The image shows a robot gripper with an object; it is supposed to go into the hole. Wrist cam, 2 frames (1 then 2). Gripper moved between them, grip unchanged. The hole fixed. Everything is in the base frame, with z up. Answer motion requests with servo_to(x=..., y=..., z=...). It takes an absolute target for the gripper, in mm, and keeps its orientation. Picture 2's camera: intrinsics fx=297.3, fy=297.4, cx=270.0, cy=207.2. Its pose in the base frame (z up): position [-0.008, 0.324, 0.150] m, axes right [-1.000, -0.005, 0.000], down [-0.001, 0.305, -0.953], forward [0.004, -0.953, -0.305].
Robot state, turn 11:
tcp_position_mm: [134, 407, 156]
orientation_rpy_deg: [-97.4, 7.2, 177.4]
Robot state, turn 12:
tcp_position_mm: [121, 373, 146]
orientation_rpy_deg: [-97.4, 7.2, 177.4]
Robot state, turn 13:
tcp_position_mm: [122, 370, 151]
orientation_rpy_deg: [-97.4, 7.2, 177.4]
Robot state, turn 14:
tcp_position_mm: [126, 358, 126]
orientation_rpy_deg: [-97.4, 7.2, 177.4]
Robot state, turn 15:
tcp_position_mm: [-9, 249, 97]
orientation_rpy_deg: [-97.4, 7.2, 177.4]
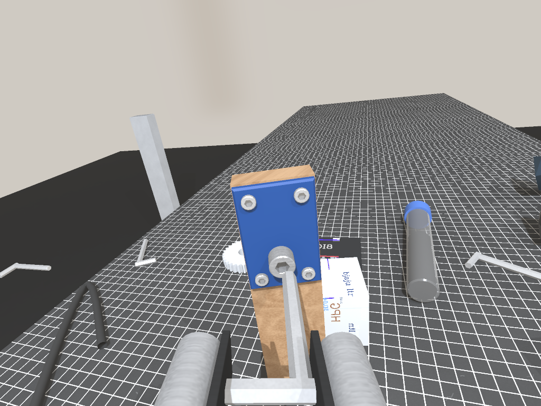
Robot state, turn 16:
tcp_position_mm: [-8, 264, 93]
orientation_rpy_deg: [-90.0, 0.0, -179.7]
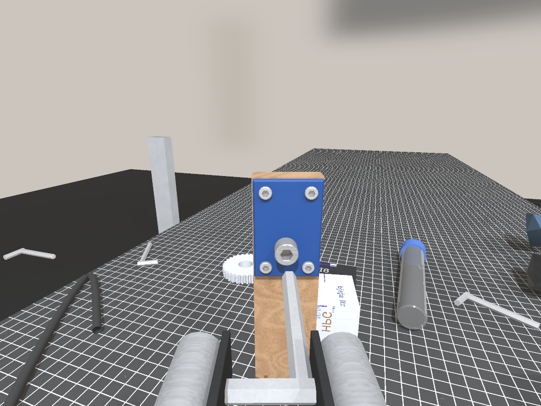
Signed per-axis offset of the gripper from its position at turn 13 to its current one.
[-130, -106, -58]
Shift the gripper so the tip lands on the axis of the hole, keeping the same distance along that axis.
servo_to(x=-8, y=264, z=93)
